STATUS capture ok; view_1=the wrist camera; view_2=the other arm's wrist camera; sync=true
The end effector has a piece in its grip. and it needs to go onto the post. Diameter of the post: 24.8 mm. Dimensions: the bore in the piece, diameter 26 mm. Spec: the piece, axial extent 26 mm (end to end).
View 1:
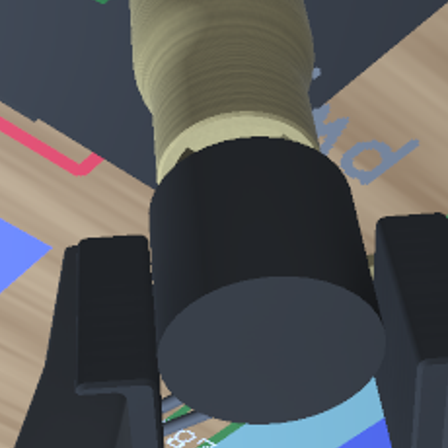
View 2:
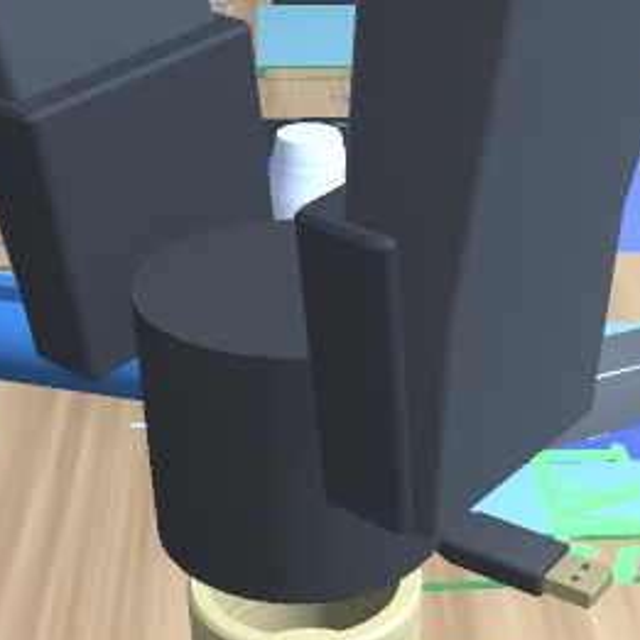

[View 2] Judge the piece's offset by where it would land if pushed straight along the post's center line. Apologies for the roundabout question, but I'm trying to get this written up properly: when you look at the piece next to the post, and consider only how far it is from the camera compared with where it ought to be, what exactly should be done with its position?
Move it closer to the camera
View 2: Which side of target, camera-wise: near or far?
Far.
